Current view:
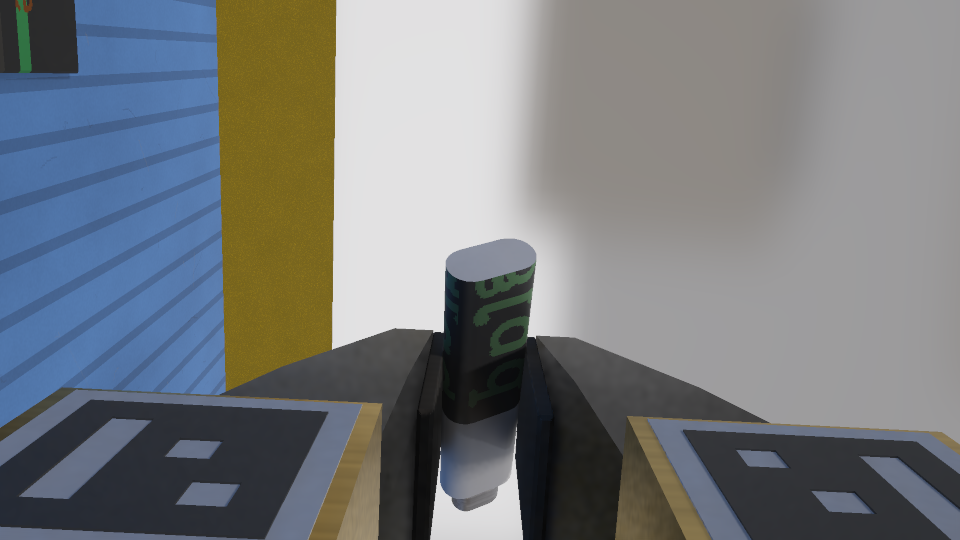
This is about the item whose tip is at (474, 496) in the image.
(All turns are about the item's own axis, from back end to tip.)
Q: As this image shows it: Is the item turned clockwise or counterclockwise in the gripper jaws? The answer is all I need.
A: counterclockwise
